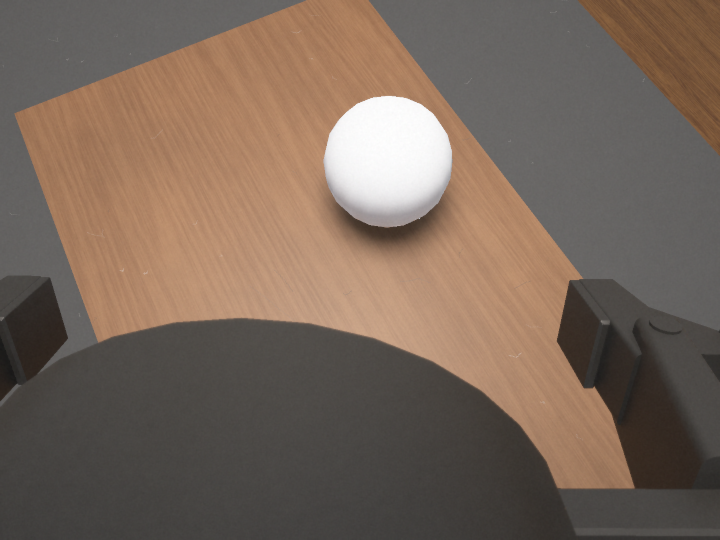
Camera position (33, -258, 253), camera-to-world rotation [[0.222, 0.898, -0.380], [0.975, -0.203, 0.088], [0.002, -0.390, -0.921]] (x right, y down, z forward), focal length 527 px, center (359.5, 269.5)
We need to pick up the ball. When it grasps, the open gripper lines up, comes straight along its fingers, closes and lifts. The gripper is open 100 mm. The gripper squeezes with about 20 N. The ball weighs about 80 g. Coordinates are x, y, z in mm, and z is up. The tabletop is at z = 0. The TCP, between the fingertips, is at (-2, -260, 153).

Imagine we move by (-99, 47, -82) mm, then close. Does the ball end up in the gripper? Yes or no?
No
